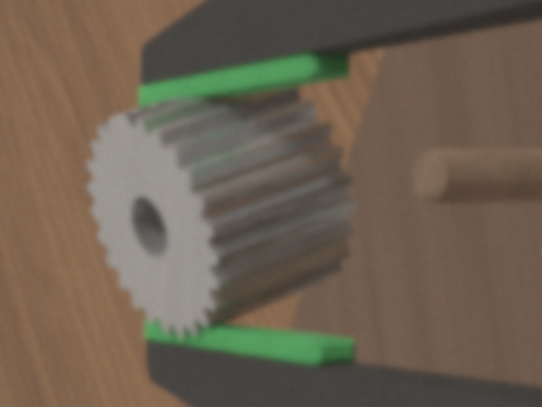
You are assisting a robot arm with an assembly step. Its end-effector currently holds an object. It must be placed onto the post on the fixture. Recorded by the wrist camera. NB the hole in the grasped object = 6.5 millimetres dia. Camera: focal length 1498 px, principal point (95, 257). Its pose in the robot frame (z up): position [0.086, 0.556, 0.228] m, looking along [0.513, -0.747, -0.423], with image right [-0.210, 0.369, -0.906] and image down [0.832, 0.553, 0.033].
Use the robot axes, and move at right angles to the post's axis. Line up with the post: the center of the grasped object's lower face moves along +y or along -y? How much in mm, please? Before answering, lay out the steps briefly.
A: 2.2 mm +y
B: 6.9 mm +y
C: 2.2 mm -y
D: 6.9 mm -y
Move down in the image ≈ -0.1 mm, along [0.85, 0.52, 0.00]
Move farther from the camera ≈ -2.6 mm, along [0.52, -0.85, 0.00]
y: -0.1 × 0.52 + -2.6 × -0.85 = 2.2 mm
=> A
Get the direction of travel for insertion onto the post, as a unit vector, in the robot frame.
[0.00, 0.00, -1.00]
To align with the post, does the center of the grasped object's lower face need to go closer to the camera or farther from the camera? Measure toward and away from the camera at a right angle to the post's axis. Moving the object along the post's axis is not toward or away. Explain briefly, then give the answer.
Leading end at (283, 178), post at (429, 176)
Gap along the axis ≈ 16.7 mm
Pushed straight on, it lands at (414, 177)
Its miss has a component of 14.9 px farther from the camera
Scale that way ≈ 5.78 px/mm
Offset = 14.9 / 5.78 = 2.6 mm
=> closer
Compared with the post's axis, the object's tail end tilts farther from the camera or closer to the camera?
closer
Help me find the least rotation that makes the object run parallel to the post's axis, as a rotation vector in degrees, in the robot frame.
[11, -12, 0]
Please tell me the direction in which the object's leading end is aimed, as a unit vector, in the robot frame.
[-0.21, -0.19, -0.96]
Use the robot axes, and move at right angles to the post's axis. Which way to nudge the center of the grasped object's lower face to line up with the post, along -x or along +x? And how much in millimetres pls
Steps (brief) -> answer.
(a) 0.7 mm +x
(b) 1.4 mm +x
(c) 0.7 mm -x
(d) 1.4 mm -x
Move down in the image ≈ -0.1 mm, along [0.85, 0.52, 0.00]
Move farther from the camera ≈ -2.6 mm, along [0.52, -0.85, 0.00]
x: -0.1 × 0.85 + -2.6 × 0.52 = -1.4 mm
=> d
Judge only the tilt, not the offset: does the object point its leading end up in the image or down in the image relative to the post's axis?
up
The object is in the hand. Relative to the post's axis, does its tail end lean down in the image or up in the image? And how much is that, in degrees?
down, 16 deg
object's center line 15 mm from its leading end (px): (163, 222)
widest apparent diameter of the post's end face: 55 px
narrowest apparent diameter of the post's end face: 34 px
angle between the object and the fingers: 86 deg
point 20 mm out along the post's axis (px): (268, 178)
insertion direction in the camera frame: [0.91, -0.03, 0.42]
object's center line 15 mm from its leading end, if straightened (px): (154, 180)
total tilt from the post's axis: 16 deg
